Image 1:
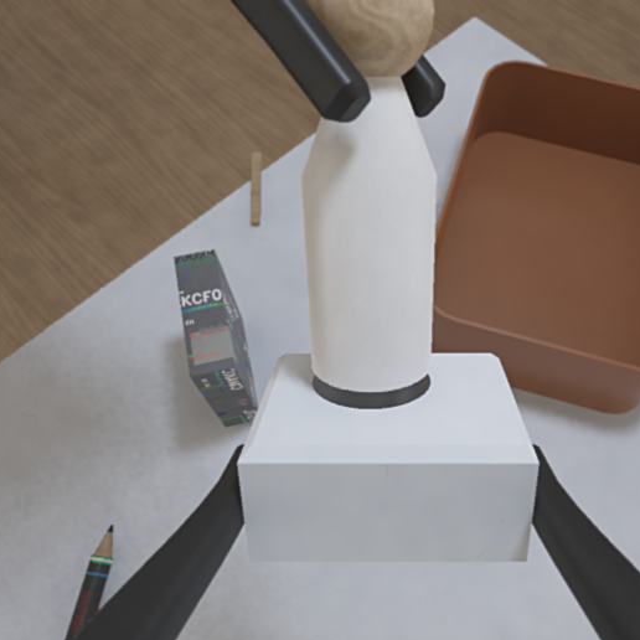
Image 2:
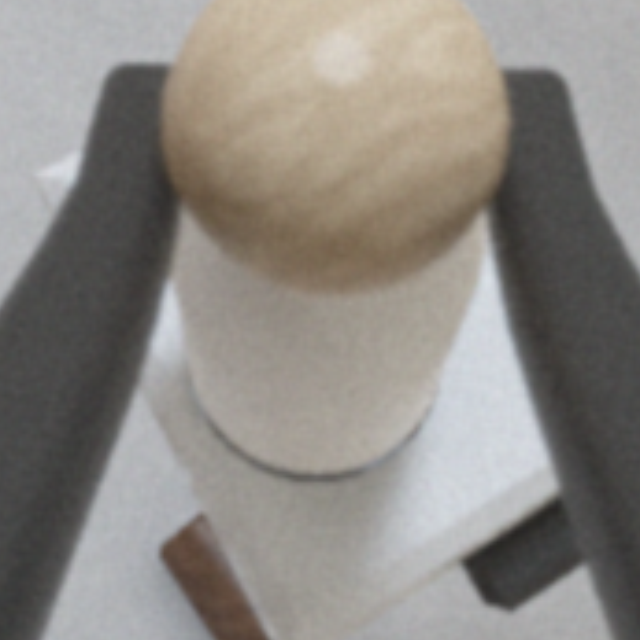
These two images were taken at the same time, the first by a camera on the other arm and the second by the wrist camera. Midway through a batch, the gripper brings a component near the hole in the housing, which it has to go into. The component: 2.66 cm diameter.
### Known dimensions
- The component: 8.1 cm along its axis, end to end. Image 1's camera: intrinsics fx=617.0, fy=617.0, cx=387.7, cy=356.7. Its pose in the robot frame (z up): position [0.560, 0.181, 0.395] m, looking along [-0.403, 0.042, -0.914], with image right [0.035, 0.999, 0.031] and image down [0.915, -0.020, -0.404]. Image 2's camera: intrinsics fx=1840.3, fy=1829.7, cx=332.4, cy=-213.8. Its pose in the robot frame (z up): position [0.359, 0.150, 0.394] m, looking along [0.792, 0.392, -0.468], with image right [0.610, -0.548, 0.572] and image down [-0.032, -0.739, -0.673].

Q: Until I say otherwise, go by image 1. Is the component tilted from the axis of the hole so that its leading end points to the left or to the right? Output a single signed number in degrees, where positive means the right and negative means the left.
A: 0
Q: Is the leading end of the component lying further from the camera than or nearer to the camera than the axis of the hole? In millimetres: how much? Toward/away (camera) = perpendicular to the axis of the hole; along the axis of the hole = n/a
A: 0 mm
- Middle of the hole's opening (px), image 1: [371, 380]
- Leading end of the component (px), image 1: [371, 365]
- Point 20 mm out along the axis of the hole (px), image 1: [370, 296]
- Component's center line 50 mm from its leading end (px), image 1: [368, 130]
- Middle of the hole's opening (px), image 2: [316, 346]
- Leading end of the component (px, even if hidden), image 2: [316, 338]
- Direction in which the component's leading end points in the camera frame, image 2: [-0.03, 0.48, 0.88]
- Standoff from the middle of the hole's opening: 4 mm
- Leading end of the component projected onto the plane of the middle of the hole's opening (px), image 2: [316, 345]
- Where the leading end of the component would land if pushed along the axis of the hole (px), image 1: [371, 380]
